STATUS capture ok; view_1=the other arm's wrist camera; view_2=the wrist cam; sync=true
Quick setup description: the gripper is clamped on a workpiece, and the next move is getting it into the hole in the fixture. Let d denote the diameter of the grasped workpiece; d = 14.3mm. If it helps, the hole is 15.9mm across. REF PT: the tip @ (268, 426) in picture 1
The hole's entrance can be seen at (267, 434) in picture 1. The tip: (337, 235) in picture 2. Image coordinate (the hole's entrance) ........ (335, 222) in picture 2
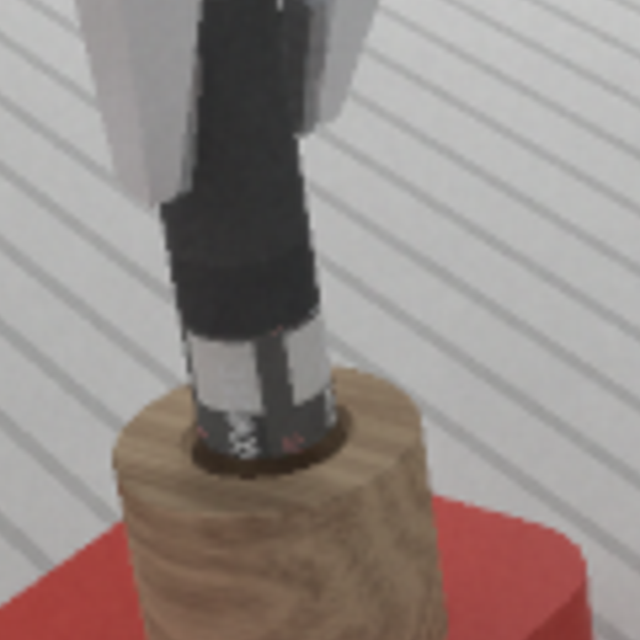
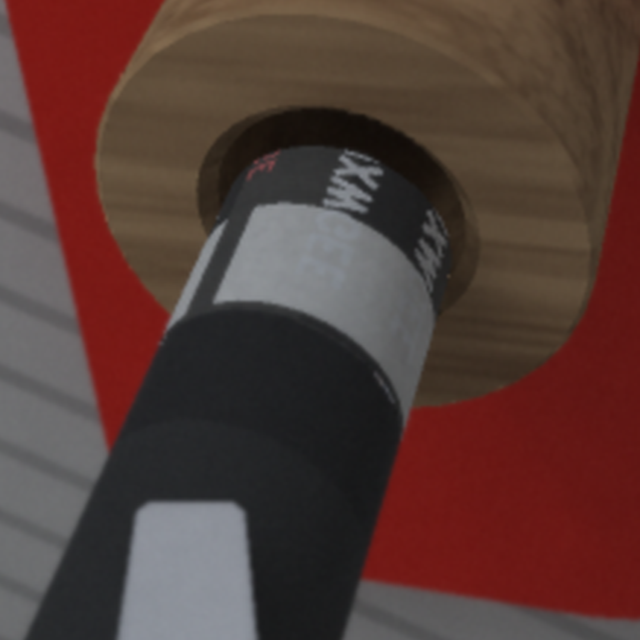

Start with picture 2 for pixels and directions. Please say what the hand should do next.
It's lined up and straight, so push it straight in.
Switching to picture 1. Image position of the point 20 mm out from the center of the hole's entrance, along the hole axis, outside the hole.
(239, 262)
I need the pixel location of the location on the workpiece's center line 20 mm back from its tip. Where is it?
(241, 254)
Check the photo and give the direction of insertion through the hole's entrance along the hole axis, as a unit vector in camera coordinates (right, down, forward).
[0.01, 0.84, 0.55]
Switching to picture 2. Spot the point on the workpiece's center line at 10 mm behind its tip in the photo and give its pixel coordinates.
(294, 351)
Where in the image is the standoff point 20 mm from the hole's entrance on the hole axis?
(242, 471)
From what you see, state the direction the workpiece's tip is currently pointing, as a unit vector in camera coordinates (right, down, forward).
[0.30, -0.49, 0.82]
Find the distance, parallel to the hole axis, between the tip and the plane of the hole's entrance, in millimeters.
1.1 mm
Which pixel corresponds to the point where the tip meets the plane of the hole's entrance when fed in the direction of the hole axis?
(342, 223)
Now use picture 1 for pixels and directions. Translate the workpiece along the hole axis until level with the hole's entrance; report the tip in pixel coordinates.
(270, 435)
